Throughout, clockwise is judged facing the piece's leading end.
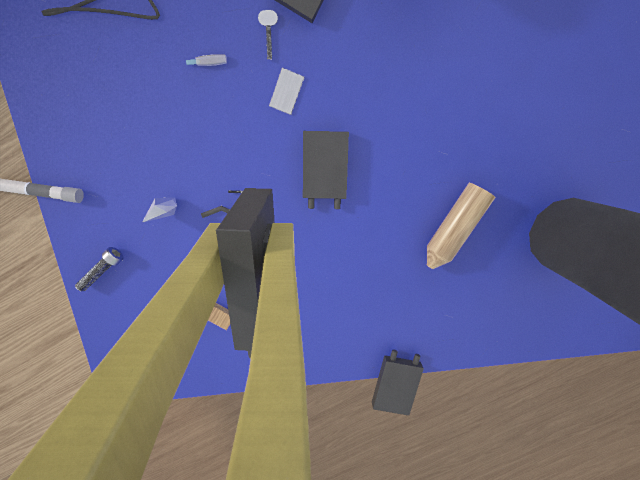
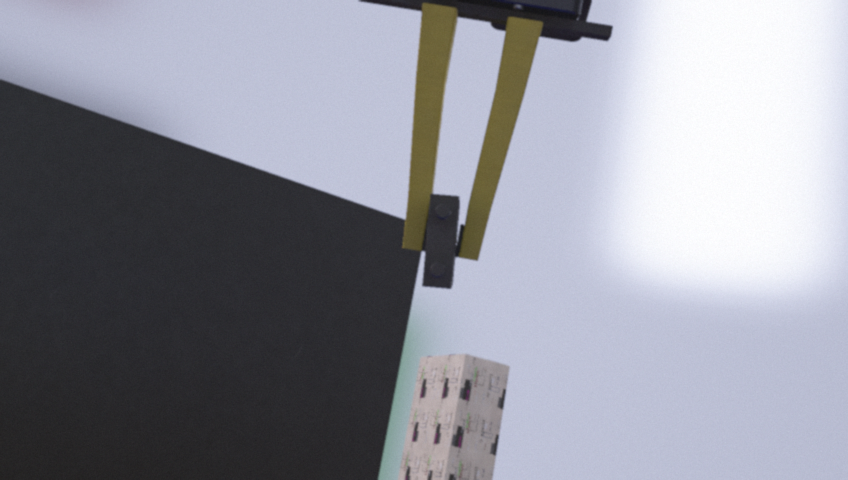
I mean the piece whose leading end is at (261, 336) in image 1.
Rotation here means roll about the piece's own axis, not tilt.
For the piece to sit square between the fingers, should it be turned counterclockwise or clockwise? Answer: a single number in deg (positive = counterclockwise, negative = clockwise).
-5
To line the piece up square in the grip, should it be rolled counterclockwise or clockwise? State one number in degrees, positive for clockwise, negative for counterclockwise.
5
